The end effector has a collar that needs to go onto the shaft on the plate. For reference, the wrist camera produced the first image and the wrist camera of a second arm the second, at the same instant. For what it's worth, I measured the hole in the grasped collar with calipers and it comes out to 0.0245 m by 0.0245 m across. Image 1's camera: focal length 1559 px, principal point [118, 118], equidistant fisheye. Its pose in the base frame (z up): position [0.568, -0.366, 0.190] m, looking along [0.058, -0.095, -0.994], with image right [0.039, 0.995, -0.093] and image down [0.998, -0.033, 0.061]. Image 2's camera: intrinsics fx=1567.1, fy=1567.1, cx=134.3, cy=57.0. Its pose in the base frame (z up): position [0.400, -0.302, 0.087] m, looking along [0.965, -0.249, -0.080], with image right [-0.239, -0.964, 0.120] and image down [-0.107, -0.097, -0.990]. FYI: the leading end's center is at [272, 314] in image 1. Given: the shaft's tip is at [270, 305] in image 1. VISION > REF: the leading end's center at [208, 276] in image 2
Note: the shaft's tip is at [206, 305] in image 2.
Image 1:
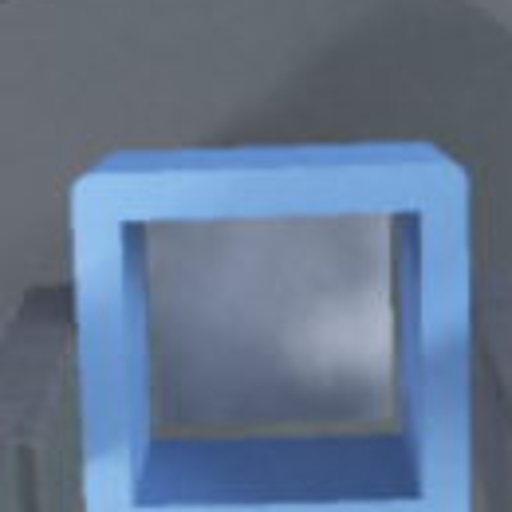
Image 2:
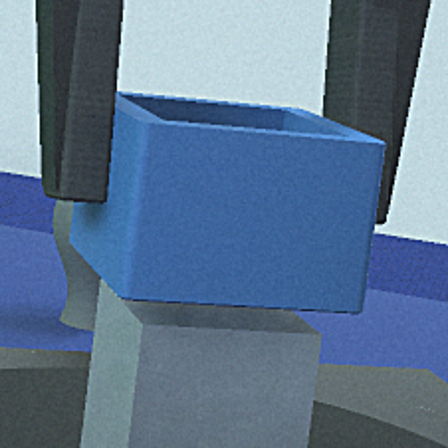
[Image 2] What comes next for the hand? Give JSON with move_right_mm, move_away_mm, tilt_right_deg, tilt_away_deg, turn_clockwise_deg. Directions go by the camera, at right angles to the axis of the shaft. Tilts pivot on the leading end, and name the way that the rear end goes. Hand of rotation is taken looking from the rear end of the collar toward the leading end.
{"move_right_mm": 0.3, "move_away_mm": -0.1, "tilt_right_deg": 0, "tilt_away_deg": 0, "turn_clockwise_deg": 0}
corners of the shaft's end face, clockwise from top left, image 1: [145, 189], [388, 181], [392, 418], [154, 425]
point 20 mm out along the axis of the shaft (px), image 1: [270, 347]
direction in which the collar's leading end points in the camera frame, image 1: [0.09, -0.06, 0.99]
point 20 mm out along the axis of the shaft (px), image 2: [225, 157]
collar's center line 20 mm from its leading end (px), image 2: [227, 128]
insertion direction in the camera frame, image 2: [-0.12, 0.99, 0.08]
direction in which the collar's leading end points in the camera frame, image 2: [-0.12, 0.99, 0.08]
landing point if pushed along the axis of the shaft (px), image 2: [205, 304]
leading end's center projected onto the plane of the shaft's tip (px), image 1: [272, 307]
